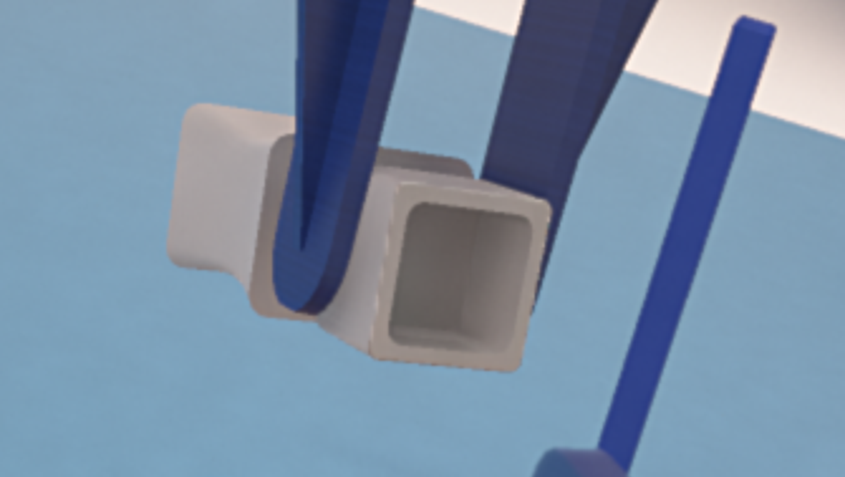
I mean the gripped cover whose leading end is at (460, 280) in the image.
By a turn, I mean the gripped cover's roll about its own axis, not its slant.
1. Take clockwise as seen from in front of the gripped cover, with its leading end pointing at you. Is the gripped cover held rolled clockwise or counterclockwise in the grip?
counterclockwise
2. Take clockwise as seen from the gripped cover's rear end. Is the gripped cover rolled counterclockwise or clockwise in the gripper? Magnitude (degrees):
clockwise, 5°
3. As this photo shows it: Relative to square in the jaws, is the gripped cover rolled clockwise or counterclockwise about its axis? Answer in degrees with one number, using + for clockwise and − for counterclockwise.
-5
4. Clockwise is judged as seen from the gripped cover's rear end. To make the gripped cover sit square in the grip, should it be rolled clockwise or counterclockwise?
counterclockwise
